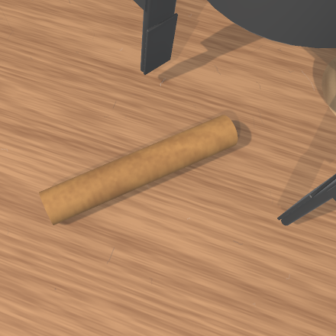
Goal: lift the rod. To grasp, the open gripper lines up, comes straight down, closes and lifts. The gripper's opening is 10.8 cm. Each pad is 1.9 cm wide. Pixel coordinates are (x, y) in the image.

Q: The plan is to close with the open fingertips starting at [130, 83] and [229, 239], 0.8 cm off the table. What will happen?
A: It's held firmly, and lifts cleanly.
